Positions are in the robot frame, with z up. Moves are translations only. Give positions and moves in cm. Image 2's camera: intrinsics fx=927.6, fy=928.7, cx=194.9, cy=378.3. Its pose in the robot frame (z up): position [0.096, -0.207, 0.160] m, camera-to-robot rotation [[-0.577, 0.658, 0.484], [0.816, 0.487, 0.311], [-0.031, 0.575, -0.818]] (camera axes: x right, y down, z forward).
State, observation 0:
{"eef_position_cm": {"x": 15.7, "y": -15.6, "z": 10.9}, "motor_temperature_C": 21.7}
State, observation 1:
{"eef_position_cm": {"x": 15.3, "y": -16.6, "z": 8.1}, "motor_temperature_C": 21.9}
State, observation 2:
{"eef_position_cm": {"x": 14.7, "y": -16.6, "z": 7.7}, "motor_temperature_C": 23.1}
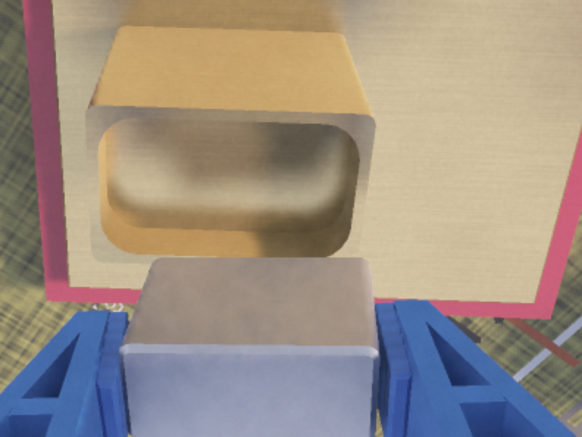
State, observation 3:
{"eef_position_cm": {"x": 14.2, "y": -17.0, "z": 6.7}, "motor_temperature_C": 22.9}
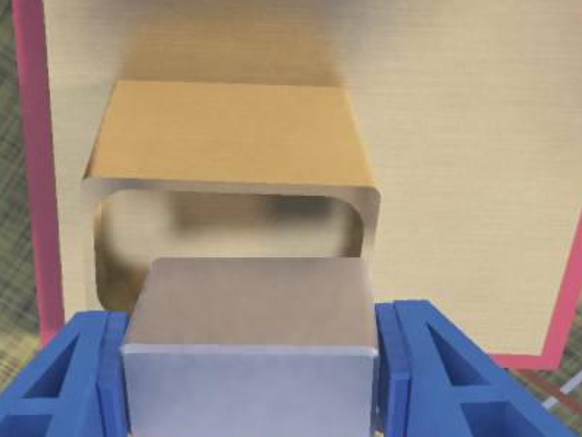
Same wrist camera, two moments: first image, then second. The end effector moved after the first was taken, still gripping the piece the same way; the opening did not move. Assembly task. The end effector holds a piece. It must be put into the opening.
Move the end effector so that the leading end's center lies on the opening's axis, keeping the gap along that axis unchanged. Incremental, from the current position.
{"x": 0.1, "y": -0.5, "z": 0.0}
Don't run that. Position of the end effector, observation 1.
{"x": 15.3, "y": -16.6, "z": 8.1}
